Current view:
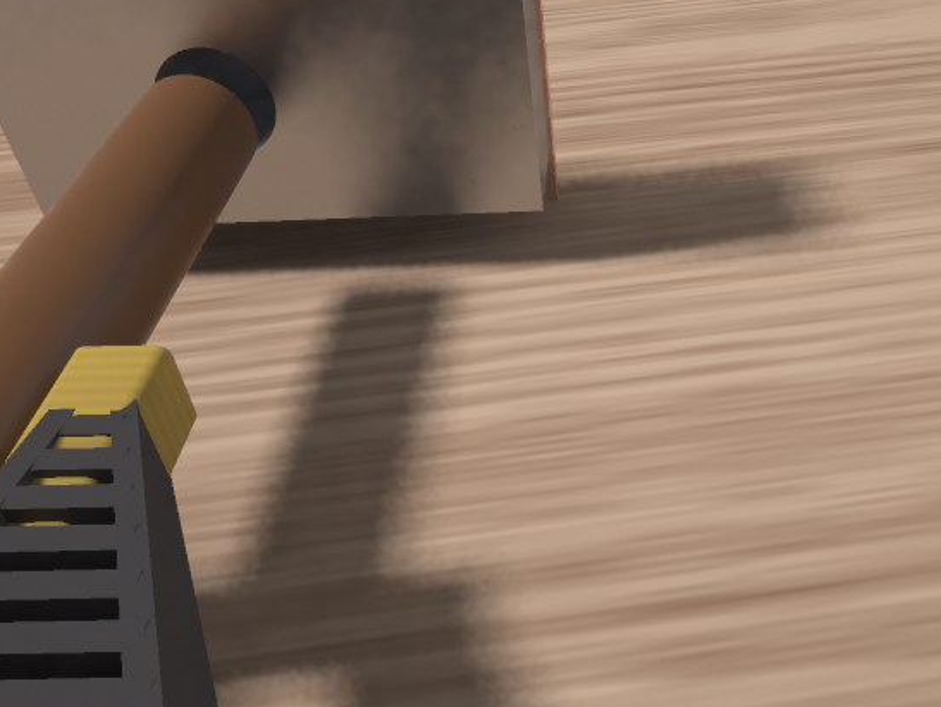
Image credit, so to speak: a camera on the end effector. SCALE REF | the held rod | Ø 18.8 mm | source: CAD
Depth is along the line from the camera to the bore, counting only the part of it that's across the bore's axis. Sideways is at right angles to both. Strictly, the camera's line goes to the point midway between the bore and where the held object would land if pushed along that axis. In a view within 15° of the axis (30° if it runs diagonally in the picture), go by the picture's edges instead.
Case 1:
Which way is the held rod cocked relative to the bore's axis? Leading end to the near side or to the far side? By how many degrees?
0°
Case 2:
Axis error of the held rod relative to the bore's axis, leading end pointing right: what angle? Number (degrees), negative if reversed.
0
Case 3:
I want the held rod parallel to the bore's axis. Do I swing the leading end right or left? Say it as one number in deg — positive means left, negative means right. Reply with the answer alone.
0
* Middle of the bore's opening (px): (215, 103)
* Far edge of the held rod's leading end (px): (183, 151)
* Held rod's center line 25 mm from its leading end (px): (148, 201)
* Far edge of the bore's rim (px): (189, 143)
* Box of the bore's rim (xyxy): [154, 47, 275, 155]
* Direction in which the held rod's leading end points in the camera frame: [0.00, -0.64, 0.77]
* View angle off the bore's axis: 33°
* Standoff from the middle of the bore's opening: 6 mm
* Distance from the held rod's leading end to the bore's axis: 0 mm
